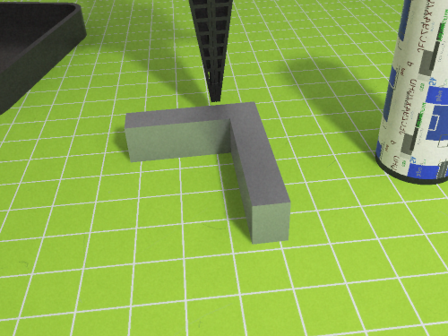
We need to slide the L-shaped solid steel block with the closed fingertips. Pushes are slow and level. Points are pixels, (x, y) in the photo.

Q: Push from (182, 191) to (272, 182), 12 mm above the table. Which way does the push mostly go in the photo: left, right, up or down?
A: right

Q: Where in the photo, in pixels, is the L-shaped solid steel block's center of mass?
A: (222, 150)

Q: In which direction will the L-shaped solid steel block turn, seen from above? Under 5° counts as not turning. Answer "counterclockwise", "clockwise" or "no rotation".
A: counterclockwise
